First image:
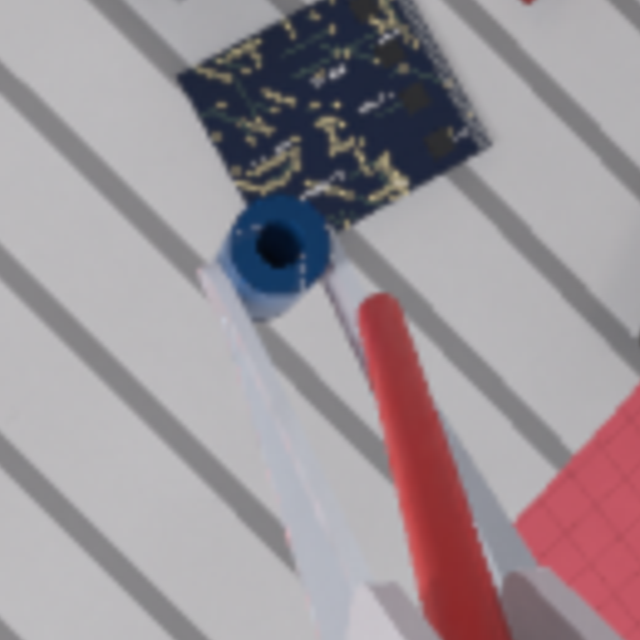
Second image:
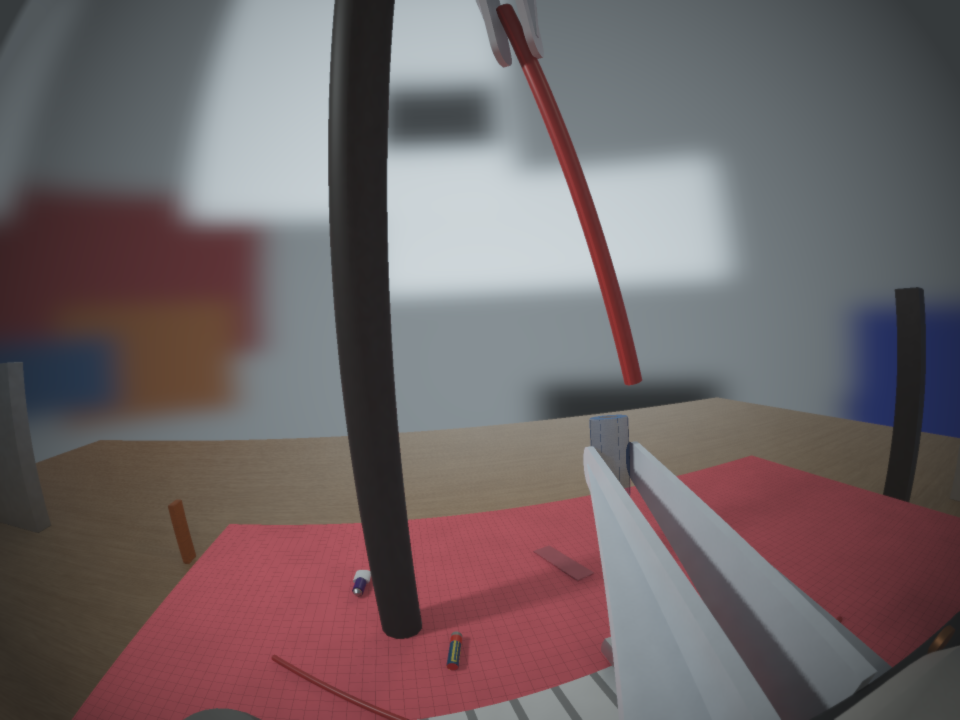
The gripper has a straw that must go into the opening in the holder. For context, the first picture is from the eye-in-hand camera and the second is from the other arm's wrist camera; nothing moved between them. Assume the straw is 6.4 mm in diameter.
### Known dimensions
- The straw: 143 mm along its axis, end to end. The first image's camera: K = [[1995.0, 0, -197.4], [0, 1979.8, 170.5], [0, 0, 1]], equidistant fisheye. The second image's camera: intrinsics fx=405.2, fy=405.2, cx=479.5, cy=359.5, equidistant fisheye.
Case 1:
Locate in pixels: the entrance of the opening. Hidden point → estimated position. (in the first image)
(280, 244)
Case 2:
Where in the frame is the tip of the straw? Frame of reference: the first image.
(379, 315)
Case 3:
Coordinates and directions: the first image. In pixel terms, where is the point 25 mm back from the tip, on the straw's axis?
(391, 357)
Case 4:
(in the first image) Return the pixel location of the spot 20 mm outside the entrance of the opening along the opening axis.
(297, 222)
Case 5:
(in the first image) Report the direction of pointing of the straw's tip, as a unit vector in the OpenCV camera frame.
[0.22, -0.14, 0.97]
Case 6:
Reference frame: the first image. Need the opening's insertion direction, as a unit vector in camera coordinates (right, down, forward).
[0.12, 0.19, 0.97]
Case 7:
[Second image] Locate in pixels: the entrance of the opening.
(608, 416)
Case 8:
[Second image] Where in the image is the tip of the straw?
(633, 381)
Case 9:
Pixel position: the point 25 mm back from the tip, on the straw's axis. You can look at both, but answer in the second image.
(616, 311)
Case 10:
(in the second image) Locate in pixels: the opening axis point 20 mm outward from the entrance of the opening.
(605, 364)
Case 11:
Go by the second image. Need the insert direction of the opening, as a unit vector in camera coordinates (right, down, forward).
[0.07, 1.00, -0.06]
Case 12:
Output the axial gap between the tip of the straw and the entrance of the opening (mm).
13
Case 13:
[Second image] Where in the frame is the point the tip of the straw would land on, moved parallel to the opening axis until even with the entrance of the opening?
(635, 419)
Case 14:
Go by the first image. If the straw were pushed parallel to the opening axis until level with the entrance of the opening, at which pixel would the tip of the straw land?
(365, 326)
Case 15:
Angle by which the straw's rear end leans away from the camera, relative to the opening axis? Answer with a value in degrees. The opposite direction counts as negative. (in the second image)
-17
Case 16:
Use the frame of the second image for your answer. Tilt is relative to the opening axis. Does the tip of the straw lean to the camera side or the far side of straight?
It leans to the far side, by 17°.
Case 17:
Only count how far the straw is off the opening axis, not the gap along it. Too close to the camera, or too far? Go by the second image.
Too close.
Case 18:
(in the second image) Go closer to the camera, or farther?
Farther.
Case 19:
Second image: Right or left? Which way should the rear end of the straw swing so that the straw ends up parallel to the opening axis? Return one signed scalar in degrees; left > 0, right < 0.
-9
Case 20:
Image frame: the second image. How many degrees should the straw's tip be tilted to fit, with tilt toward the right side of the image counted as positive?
-9°
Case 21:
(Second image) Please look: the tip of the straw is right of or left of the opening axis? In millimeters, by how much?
10 mm right
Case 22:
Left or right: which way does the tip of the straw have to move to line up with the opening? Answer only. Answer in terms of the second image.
Left
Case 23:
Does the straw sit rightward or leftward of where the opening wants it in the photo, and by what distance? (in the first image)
Rightward, 12 mm
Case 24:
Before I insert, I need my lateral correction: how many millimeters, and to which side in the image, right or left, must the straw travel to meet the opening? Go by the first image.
12 mm, left
